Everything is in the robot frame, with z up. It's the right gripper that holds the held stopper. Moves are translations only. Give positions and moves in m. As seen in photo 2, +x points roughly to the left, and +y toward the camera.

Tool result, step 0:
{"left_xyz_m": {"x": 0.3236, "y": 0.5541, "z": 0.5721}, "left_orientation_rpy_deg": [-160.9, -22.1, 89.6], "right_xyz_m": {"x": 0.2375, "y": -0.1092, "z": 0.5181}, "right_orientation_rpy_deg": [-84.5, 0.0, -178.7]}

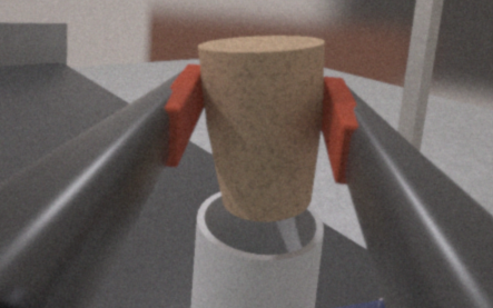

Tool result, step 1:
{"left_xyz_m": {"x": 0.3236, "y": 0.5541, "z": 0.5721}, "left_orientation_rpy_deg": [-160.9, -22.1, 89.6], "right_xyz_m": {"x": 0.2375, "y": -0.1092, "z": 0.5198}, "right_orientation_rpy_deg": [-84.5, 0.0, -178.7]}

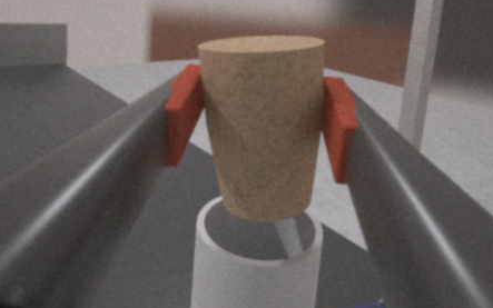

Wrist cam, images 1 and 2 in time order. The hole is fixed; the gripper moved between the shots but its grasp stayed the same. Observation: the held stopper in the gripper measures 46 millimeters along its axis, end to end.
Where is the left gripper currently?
{"x": 0.3236, "y": 0.5541, "z": 0.5721}

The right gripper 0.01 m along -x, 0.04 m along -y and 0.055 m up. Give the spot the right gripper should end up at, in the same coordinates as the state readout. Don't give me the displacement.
{"x": 0.2275, "y": -0.1492, "z": 0.5748}

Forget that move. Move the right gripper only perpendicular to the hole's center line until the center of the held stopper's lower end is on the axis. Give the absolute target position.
{"x": 0.2388, "y": -0.1093, "z": 0.5198}
